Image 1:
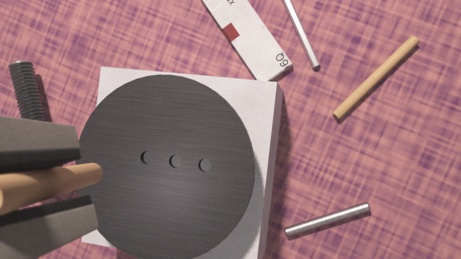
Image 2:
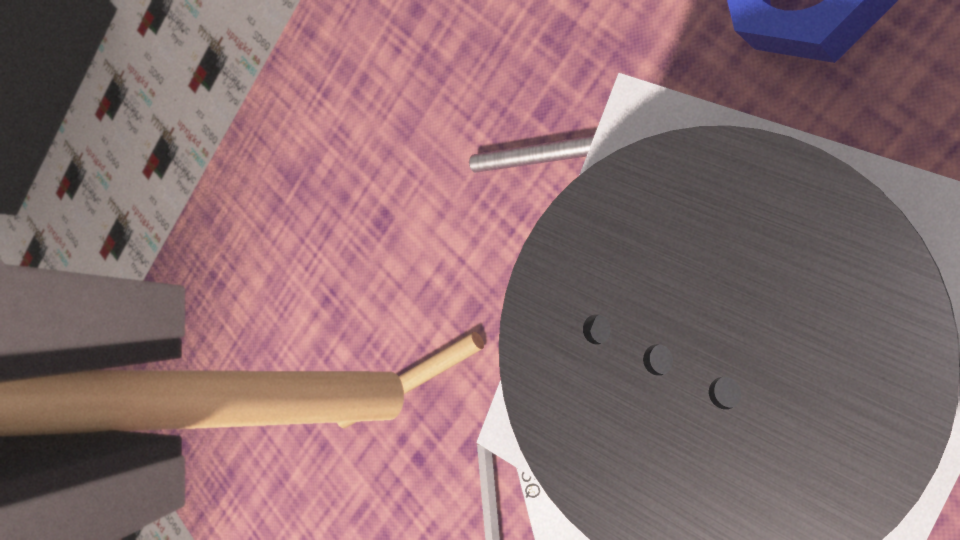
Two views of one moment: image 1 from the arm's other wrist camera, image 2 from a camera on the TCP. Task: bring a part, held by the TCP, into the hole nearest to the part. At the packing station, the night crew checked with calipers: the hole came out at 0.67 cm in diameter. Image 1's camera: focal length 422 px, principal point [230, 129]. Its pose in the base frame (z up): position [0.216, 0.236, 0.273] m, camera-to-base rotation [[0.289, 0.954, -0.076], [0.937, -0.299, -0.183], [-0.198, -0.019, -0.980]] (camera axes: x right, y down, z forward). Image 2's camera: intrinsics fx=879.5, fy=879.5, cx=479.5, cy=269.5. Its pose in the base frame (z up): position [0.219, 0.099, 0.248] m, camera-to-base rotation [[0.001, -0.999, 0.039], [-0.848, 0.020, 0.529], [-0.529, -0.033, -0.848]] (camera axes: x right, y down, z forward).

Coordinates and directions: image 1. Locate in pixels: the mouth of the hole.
[175, 161]
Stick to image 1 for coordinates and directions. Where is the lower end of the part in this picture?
[92, 173]
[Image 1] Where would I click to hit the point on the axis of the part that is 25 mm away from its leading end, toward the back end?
[66, 179]
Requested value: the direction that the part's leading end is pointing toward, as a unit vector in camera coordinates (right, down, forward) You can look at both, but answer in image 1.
[-0.07, 0.05, 1.00]
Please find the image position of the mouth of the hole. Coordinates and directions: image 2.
[657, 359]
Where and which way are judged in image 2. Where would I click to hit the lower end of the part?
[389, 395]
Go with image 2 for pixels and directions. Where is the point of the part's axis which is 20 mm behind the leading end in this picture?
[250, 398]
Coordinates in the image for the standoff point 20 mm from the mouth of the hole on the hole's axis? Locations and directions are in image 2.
[621, 365]
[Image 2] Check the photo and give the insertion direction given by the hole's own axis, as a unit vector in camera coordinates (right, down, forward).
[0.53, 0.03, 0.85]
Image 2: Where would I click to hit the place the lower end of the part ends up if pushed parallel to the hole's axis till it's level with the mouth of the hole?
[640, 359]
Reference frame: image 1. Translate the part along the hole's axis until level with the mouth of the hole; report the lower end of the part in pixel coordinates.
[182, 158]
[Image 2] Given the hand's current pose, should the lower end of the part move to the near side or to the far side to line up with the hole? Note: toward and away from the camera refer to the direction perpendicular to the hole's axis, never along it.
Near side
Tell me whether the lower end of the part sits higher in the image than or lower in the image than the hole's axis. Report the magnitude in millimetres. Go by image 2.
Higher, 0.6 mm
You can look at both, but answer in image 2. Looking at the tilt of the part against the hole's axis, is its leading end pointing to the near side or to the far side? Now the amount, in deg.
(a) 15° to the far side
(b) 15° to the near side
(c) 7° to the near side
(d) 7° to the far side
b
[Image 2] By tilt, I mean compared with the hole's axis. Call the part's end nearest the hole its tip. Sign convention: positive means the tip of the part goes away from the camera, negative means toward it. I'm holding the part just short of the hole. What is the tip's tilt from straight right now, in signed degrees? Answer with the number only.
-15
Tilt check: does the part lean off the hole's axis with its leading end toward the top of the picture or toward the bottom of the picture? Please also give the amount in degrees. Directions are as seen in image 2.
Down, 6°
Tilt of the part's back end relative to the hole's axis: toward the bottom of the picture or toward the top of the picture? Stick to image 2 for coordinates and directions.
Up
